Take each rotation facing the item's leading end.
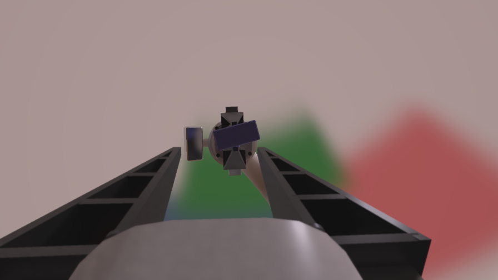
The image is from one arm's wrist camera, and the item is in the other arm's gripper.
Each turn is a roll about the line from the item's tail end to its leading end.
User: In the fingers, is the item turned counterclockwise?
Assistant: Yes
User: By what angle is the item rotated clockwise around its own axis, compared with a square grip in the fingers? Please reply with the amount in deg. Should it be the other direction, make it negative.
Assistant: -12
